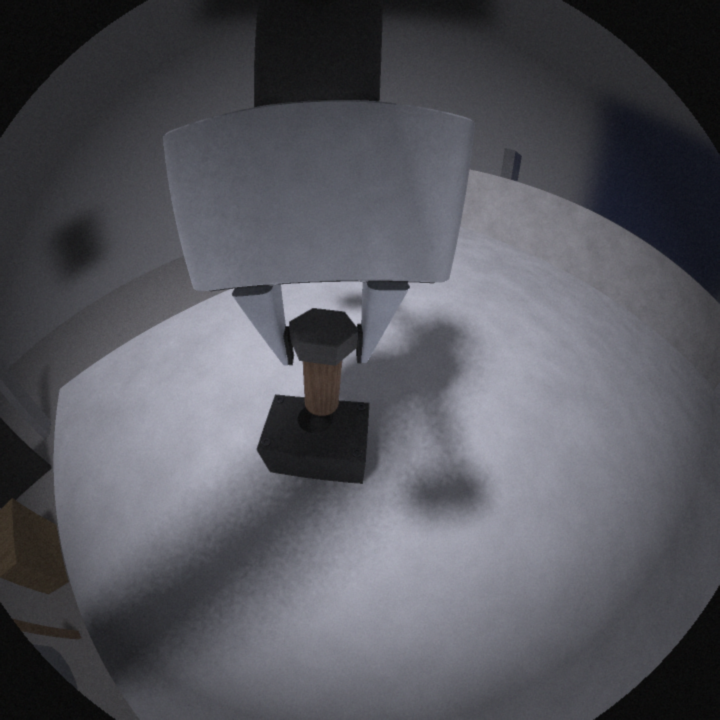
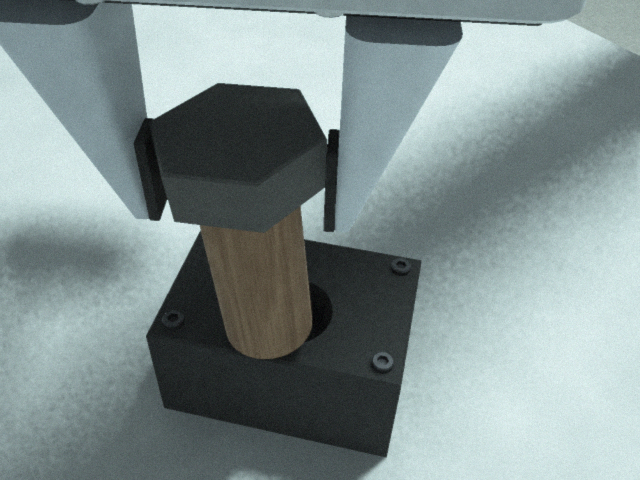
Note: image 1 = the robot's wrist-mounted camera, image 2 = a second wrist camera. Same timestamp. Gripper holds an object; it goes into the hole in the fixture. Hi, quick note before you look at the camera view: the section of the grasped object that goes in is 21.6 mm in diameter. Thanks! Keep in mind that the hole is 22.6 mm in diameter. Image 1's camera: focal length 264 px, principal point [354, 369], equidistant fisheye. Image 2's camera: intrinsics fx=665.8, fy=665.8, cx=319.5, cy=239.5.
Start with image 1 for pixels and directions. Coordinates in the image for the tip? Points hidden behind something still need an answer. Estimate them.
[321, 403]
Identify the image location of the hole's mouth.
[315, 418]
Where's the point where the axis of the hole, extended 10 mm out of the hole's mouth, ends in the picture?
[313, 408]
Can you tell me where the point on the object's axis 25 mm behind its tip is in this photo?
[322, 376]
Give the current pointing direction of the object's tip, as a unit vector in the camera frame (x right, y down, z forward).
[-0.10, 0.72, 0.69]
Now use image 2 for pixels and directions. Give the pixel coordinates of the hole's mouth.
[290, 309]
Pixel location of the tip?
[269, 326]
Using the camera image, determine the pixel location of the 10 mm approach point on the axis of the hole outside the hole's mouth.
[290, 284]
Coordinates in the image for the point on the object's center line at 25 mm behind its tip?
[257, 257]
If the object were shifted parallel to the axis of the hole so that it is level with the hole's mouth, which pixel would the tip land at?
[270, 335]
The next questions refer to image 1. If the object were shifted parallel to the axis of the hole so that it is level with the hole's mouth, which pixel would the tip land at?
[322, 406]
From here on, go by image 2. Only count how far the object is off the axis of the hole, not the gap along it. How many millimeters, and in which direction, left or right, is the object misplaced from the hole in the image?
5 mm, left
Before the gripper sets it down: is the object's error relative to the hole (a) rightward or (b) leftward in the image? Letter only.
b
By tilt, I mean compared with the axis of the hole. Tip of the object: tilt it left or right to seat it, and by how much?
Left by 5°
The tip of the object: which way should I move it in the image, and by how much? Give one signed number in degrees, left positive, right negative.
5°
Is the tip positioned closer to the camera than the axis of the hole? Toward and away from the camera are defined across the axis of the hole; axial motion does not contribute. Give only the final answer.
yes
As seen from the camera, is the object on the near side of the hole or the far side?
near
